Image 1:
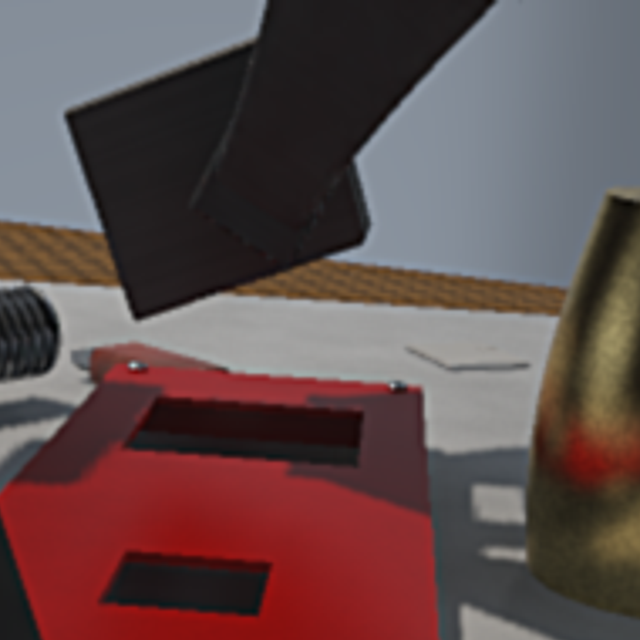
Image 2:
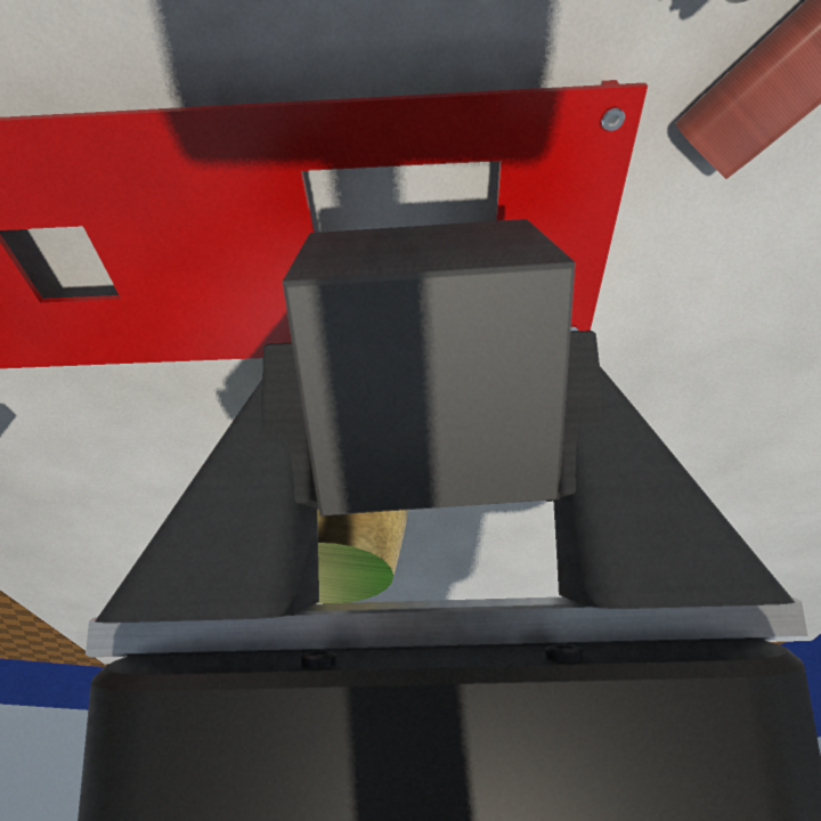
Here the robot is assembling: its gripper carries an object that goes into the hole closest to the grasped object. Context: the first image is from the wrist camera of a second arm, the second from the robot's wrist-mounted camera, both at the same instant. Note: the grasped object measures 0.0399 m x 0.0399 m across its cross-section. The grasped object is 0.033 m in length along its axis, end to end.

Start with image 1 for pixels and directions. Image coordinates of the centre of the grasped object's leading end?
[260, 273]
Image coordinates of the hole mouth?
[250, 428]
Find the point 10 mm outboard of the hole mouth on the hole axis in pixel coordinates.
[252, 372]
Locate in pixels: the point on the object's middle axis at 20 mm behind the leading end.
[224, 152]
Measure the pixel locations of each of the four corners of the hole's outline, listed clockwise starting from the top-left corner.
[157, 395], [364, 410], [358, 467], [119, 449]
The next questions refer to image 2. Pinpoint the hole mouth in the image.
[406, 250]
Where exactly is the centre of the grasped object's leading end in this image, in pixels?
[423, 327]
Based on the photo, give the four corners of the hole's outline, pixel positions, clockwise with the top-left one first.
[301, 171], [500, 161], [490, 315], [331, 322]
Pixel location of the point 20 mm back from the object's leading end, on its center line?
[429, 368]
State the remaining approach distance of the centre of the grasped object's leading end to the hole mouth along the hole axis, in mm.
26.2 mm
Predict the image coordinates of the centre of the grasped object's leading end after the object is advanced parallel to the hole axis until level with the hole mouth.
[421, 250]
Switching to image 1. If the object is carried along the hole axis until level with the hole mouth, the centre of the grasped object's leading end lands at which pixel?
[252, 424]
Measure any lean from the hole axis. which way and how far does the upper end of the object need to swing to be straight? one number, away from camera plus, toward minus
-5°
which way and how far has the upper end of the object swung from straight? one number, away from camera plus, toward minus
+5°
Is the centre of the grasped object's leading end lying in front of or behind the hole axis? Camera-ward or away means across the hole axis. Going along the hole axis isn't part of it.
behind
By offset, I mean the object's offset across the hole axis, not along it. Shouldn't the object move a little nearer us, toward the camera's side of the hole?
Yes
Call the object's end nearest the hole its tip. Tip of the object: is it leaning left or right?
Right.
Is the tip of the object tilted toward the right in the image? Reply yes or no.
yes
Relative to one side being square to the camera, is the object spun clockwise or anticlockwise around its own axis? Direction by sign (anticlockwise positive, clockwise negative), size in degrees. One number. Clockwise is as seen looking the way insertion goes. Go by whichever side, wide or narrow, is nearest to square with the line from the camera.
-7
